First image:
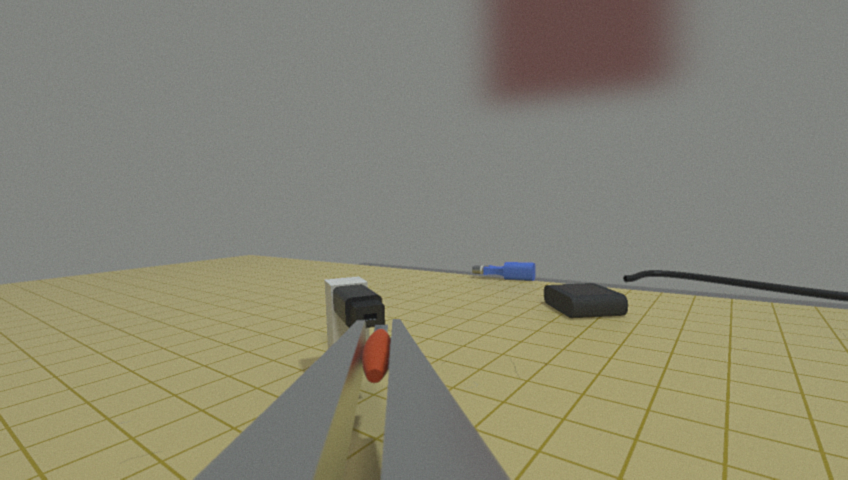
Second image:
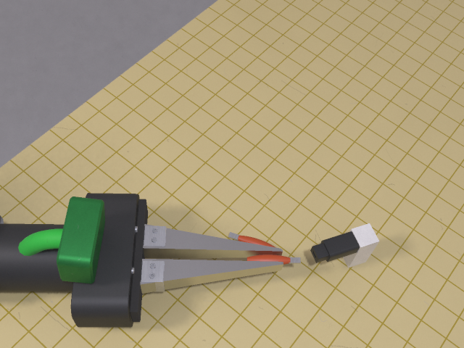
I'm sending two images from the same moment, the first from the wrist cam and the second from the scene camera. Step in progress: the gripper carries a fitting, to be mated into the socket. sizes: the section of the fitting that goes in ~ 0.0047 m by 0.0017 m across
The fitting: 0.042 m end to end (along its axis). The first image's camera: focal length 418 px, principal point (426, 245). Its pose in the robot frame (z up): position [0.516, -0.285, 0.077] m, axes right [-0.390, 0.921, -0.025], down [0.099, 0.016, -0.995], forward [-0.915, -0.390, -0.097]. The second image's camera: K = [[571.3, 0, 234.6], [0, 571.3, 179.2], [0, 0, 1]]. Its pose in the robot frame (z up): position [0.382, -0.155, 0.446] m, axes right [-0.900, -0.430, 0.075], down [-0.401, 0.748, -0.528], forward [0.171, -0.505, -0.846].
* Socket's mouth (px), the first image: (370, 316)
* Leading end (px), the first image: (381, 327)
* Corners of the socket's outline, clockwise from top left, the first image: (363, 314), (377, 312), (377, 318), (363, 320)
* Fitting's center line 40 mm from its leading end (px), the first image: (375, 372)
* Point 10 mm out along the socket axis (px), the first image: (377, 323)
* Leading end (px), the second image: (300, 260)
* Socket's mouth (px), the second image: (314, 254)
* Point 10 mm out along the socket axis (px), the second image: (302, 258)
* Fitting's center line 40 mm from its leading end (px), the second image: (250, 260)
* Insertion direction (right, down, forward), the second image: [0.93, -0.26, 0.24]
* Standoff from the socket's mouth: 12.4 mm
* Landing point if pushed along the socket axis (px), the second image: (314, 255)
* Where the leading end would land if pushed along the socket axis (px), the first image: (372, 318)
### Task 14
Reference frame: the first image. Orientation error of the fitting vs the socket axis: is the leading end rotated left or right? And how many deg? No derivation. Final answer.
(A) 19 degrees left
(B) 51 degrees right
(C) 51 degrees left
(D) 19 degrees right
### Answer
D
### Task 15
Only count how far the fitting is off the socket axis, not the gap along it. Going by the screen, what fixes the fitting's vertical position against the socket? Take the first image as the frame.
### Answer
Bring it higher
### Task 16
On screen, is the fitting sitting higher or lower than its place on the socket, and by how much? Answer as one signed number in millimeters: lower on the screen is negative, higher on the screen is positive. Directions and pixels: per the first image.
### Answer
-0.9 mm
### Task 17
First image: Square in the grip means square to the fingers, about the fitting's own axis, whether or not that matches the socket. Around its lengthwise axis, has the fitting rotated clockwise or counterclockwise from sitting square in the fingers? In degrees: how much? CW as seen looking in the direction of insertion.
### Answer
0 degrees
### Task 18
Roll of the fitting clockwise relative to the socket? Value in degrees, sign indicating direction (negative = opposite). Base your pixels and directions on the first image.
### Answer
0
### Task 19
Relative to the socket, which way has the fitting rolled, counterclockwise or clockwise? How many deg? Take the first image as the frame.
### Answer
0 degrees
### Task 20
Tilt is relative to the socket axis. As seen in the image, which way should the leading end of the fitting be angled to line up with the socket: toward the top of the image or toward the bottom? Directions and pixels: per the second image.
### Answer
top
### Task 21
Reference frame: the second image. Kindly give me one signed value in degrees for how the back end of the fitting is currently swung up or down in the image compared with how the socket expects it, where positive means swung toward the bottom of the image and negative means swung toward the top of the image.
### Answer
-18°
